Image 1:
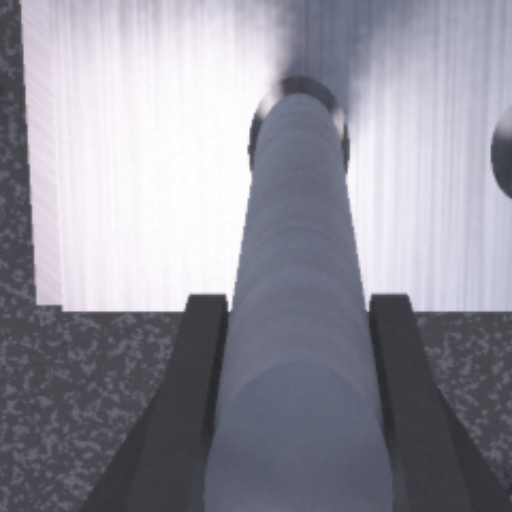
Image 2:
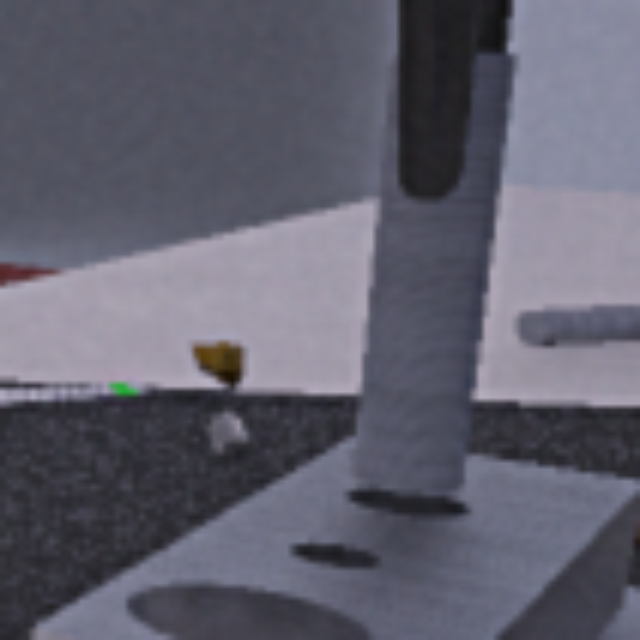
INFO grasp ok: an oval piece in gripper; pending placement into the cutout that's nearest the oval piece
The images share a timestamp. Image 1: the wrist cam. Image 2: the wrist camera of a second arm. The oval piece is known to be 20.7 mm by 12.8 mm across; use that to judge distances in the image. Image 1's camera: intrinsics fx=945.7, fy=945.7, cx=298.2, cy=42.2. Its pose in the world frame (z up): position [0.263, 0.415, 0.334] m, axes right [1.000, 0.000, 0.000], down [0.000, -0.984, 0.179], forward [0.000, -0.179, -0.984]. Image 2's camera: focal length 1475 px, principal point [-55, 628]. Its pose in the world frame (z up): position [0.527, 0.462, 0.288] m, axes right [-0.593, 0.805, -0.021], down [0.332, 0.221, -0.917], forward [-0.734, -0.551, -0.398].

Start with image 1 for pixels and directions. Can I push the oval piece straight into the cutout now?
Yes. It's lined up and straight, so guide it straight in.
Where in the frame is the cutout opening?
[298, 151]
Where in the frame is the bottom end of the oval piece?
[298, 161]
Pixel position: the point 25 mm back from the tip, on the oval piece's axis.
[298, 224]
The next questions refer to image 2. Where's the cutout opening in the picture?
[407, 502]
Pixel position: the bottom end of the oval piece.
[406, 482]
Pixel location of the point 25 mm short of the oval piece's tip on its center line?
[420, 351]
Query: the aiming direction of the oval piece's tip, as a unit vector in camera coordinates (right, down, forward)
[0.02, 0.92, 0.40]
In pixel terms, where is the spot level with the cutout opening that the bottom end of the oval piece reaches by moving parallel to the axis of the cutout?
[404, 501]
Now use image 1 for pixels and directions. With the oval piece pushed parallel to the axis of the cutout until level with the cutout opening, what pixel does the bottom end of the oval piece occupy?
[298, 154]
